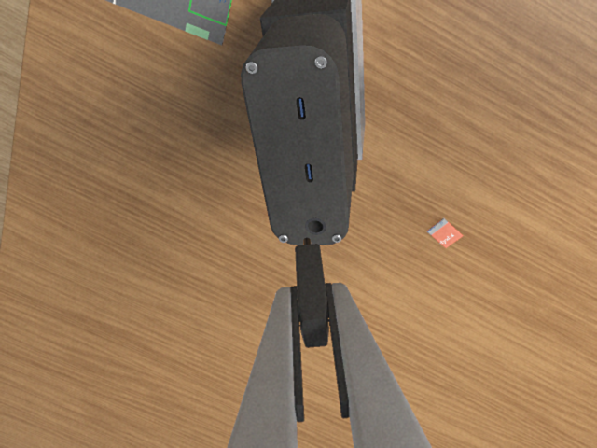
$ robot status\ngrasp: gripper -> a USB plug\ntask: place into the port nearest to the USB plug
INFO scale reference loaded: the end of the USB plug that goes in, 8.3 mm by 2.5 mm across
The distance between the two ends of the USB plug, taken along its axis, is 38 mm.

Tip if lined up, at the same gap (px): [294, 236]
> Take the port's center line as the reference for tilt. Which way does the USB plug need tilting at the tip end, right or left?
Right
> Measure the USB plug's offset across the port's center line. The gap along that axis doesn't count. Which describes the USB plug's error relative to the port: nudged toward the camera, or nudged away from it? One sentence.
It's nudged away from the camera.
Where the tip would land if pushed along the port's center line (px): [319, 183]
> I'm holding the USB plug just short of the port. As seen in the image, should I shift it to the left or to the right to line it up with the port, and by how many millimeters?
To the left, 5.1 mm
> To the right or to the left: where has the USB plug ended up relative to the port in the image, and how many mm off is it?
To the right, 5.1 mm
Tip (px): [307, 247]
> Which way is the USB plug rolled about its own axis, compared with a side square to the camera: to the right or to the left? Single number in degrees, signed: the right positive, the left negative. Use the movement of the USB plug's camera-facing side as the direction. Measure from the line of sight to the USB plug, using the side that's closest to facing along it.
0
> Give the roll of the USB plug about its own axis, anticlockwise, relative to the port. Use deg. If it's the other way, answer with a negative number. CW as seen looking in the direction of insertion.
-2
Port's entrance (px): [308, 173]
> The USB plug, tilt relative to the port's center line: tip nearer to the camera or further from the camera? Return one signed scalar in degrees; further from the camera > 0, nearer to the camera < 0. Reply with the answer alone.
7
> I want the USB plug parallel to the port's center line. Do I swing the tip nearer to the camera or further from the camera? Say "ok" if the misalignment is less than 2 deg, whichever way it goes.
Nearer
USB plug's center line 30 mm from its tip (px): [313, 311]
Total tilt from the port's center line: 12 deg
